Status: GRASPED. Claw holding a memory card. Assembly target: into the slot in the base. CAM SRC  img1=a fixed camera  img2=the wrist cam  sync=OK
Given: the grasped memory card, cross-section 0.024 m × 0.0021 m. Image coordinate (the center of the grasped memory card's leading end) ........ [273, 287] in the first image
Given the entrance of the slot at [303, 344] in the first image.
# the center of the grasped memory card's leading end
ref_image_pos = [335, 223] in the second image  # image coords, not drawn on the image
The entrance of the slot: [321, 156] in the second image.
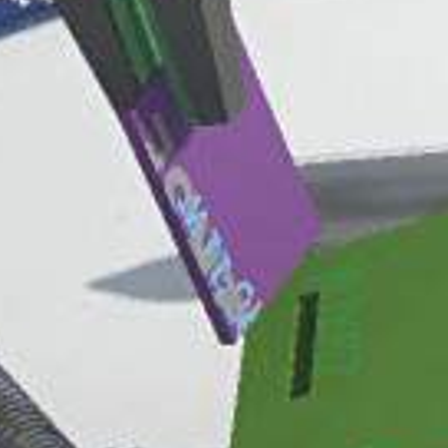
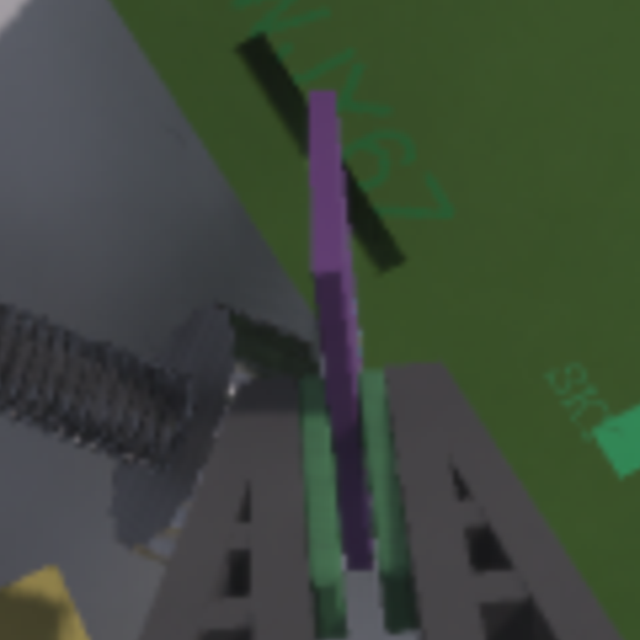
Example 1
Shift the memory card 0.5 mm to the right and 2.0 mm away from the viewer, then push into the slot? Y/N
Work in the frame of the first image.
No. Twist the memory card 24.7 deg anticlockwise, as seen from its rear end. Then make that move, and guide it straight in.
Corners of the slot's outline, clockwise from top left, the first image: [296, 297], [319, 289], [309, 393], [285, 401]
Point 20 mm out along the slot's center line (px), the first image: [242, 205]
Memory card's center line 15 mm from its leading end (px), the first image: [227, 181]
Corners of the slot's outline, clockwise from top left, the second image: [231, 48], [262, 31], [407, 261], [377, 277]
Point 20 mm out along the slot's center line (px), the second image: [324, 261]
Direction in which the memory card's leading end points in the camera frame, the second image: [0.00, -0.32, 0.95]
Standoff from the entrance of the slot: 9.5 mm
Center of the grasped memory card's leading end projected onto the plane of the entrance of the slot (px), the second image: [333, 175]
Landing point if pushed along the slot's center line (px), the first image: [302, 352]
